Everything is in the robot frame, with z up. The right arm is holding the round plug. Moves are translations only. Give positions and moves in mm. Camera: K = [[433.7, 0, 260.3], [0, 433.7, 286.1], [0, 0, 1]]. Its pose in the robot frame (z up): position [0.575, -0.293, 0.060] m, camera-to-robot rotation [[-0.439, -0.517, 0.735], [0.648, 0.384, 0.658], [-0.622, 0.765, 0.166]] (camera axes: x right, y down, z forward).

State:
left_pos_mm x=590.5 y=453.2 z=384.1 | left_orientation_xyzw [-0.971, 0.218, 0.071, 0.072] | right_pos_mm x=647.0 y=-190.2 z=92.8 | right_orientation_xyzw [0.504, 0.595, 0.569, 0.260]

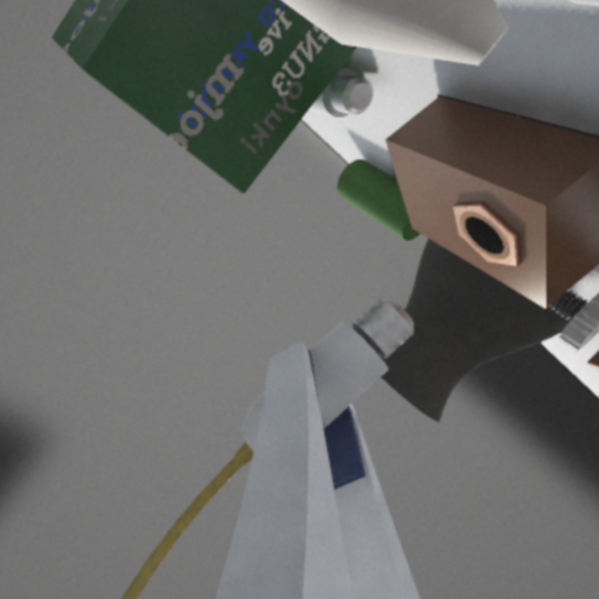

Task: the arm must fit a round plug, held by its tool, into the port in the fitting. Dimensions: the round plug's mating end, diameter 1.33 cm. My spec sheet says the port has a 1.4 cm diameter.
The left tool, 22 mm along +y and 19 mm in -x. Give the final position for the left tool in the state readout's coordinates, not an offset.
x=571.5 y=475.2 z=384.1
